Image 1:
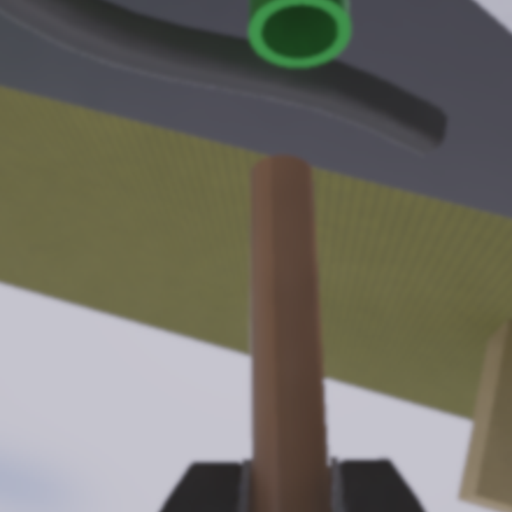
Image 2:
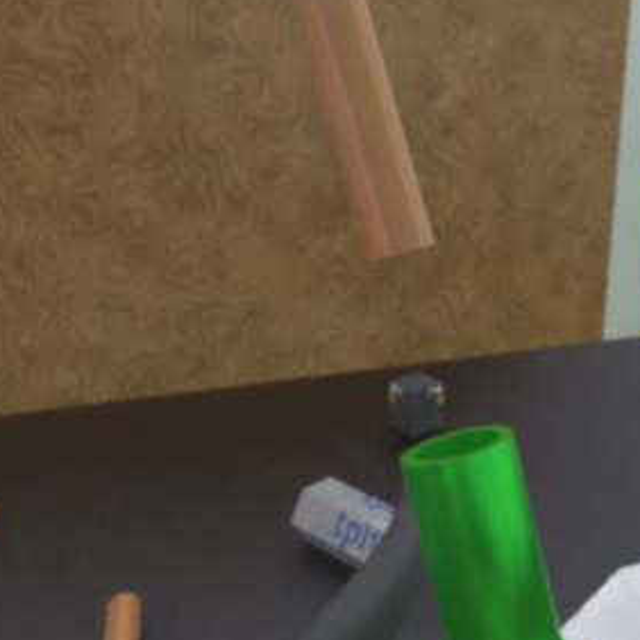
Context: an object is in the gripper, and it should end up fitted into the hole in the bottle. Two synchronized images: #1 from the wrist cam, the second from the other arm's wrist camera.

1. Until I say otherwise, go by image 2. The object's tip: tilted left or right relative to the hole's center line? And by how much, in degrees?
Right, 2.3 deg
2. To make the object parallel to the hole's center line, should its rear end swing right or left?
Right
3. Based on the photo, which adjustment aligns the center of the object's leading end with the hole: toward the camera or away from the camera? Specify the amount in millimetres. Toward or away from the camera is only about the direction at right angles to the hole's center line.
Away, 3.8 mm
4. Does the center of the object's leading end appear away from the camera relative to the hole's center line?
No
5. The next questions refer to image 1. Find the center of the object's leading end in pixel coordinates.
(281, 174)
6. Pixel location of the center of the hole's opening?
(299, 32)
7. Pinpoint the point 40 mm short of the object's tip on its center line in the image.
(290, 471)
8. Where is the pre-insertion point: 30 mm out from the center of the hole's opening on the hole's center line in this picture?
(306, 194)
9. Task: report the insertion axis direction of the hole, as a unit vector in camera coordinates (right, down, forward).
[-0.02, -0.86, 0.51]
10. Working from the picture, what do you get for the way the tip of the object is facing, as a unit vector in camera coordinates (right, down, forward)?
[-0.02, -0.84, 0.55]
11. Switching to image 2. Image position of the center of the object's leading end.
(402, 251)
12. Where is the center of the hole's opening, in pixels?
(456, 444)
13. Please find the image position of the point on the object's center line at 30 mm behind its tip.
(335, 21)
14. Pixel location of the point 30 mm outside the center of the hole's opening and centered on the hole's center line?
(405, 234)
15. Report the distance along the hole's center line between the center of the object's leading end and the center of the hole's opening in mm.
27.8 mm
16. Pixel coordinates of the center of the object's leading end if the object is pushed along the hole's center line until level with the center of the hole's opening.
(452, 453)
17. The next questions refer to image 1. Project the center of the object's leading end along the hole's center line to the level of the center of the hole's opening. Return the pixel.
(278, 24)
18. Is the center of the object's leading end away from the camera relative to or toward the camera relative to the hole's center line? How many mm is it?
Toward, 2.0 mm
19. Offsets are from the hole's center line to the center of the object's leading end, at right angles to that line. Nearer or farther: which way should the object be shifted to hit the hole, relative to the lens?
Farther
